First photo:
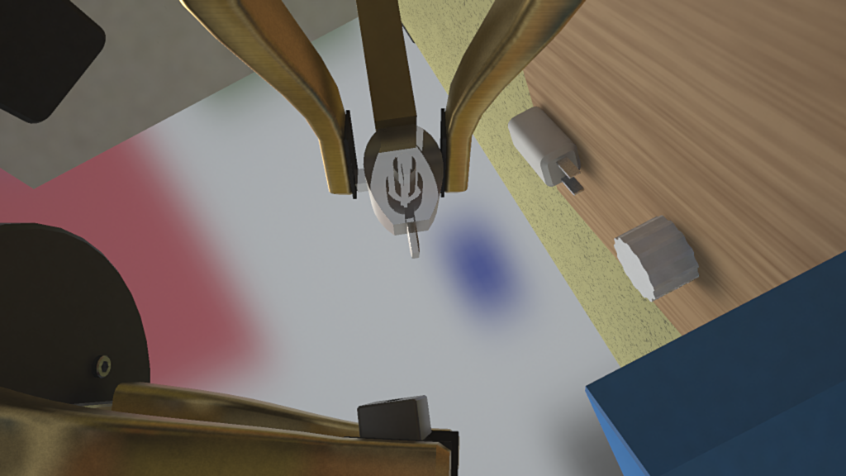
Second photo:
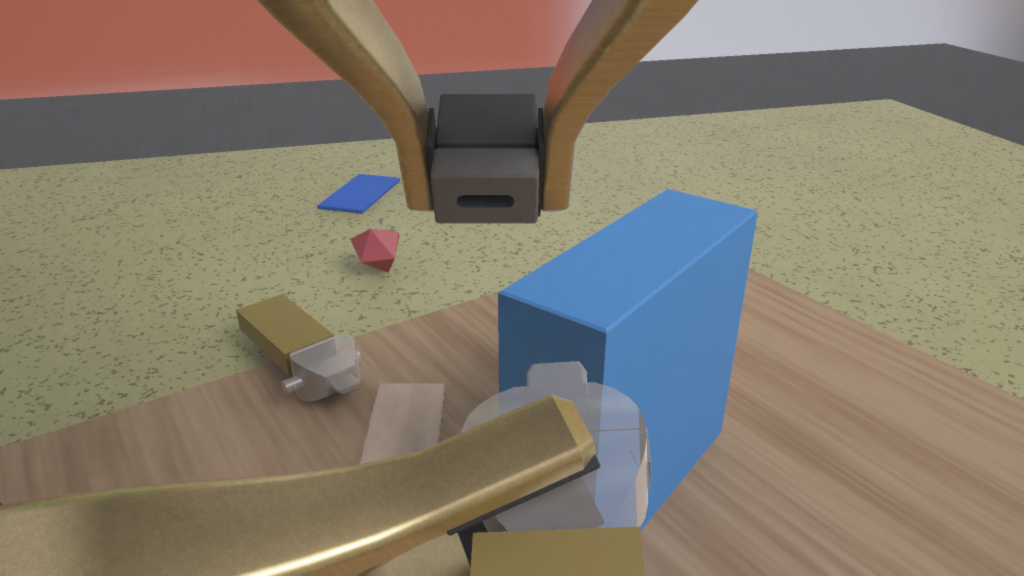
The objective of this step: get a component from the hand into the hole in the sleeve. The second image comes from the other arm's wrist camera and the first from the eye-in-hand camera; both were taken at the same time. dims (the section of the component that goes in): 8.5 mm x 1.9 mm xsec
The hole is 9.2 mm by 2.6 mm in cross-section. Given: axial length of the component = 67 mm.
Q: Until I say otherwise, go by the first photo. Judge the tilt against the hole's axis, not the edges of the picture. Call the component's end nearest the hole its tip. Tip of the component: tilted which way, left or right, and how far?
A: 2° to the right

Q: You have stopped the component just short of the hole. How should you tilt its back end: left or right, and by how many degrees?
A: Right, 2°

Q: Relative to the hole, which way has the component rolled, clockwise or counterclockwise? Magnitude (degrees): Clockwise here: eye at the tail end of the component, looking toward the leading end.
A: counterclockwise, 8°

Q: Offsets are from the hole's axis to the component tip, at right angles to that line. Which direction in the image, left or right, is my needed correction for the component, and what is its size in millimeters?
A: Left, 7.7 mm

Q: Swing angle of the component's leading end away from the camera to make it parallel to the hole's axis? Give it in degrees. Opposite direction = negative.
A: -1

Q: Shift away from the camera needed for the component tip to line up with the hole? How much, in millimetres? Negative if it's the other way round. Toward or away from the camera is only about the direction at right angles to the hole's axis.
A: -9.5

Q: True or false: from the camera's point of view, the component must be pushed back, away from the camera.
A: False
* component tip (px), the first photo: (415, 255)
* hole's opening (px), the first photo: (393, 400)
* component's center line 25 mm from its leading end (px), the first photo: (397, 142)
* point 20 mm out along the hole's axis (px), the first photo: (381, 291)
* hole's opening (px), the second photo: (485, 201)
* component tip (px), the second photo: (556, 366)
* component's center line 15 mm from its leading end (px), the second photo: (557, 459)
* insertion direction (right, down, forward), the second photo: [0.00, -0.74, 0.67]
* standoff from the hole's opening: 28.0 mm
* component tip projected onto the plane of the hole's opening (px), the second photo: (549, 230)
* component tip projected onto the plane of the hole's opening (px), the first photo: (433, 393)

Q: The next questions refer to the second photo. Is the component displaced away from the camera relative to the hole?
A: Yes

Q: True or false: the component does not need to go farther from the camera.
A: True
